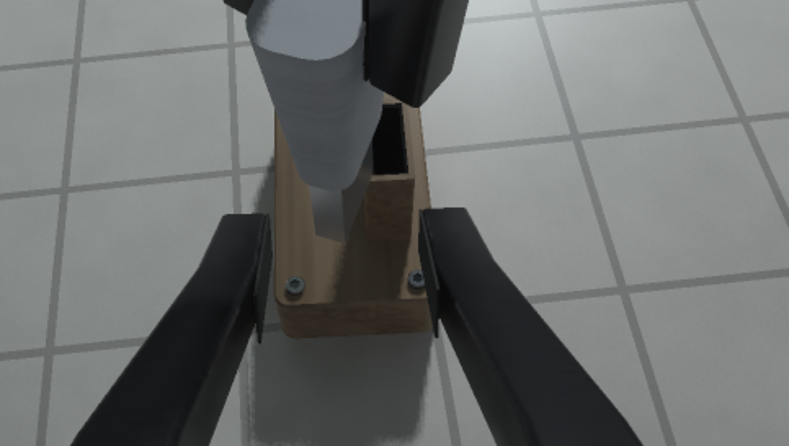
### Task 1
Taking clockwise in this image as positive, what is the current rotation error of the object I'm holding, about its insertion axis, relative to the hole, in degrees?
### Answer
+22°
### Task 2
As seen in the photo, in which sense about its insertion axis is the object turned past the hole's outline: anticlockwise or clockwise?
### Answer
clockwise
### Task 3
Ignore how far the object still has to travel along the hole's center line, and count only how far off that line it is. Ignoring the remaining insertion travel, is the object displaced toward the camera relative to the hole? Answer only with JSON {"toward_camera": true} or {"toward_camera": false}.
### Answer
{"toward_camera": true}
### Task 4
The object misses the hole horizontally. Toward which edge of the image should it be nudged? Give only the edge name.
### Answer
right
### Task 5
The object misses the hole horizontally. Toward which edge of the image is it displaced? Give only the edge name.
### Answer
left
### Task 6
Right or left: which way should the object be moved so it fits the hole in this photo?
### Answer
right
